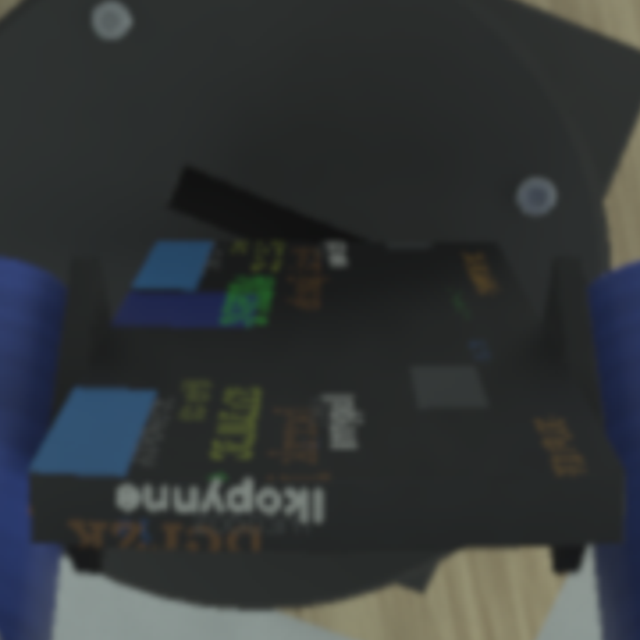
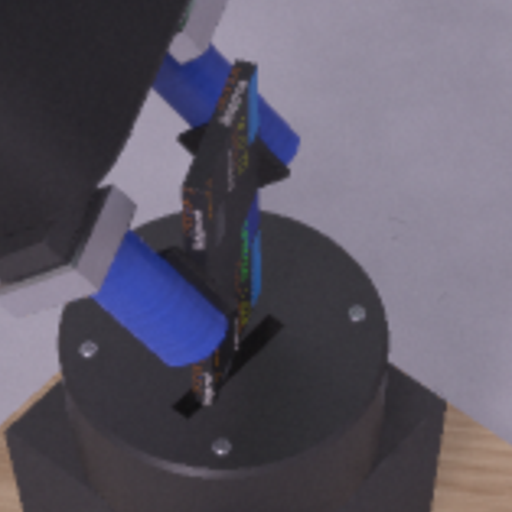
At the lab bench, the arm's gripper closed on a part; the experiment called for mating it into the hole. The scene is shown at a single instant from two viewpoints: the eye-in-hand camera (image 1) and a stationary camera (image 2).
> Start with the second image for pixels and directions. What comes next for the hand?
Roll the part 23° clockwise, as seen from its tail end. Then guide it straight in.
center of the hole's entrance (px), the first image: (325,248)
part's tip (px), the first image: (327,264)
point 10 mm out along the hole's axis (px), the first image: (325,266)
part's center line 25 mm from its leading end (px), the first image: (327,317)
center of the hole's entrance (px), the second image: (229,365)
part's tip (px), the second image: (228,344)
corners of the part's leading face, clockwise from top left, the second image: (241,284), (260,289), (214,406), (195,400)
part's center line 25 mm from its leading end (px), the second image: (226,282)
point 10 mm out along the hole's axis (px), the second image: (228,341)
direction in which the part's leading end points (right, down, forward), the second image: [-0.03, 0.45, 0.89]
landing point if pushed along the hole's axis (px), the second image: (229,365)
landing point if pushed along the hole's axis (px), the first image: (327,248)
